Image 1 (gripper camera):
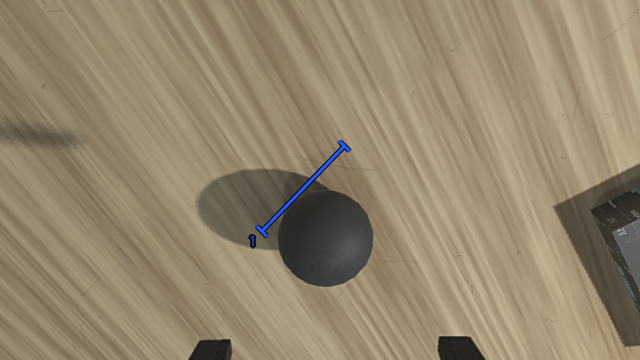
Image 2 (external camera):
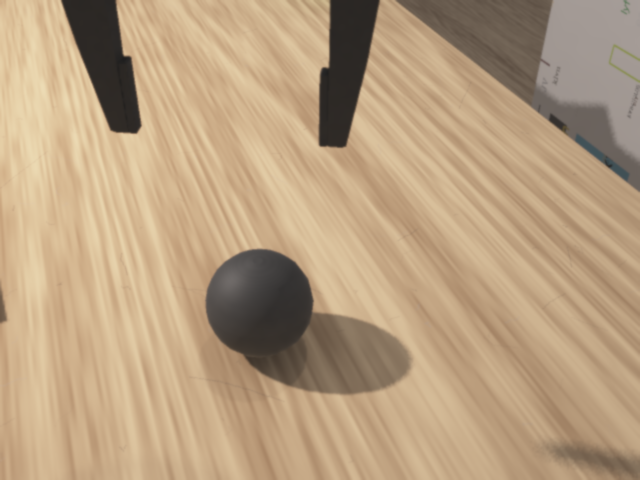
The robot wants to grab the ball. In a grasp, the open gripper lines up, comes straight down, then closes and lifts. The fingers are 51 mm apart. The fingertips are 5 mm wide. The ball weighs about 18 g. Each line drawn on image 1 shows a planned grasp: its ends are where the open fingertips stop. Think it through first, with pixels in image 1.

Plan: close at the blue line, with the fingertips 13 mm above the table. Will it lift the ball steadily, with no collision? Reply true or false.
Open fingertips: (261, 231) and (344, 146)
Way in: clear.
The fingers overlap it by 15 mm from their tips.
They only catch its edge, so the first finger pushes it aside.
Answer: false
